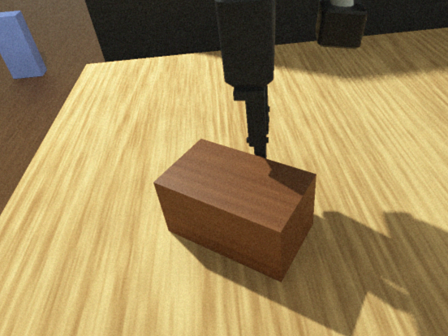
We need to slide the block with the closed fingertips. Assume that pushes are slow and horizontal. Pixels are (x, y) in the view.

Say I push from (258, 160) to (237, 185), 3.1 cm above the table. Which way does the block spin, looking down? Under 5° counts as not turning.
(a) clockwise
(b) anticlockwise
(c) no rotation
b
